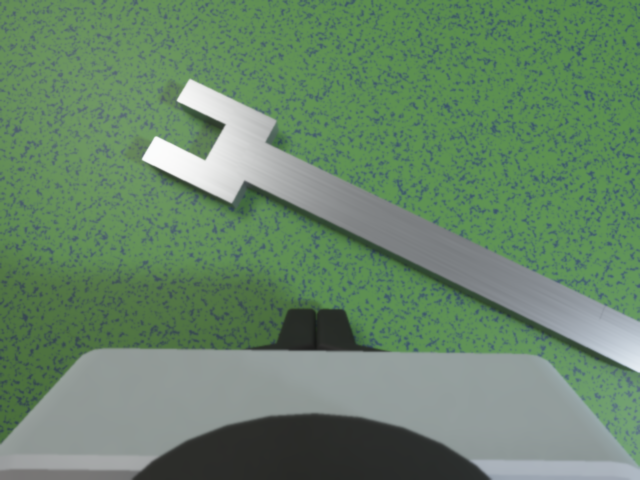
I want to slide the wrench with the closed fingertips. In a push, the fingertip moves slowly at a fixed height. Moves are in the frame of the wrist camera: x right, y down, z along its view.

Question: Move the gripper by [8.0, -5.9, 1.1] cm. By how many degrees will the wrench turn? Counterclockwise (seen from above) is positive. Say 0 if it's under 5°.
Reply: 34

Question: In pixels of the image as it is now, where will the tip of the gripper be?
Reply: [544, 158]

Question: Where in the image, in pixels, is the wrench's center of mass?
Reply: [377, 224]

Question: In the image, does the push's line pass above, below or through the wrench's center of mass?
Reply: Below it
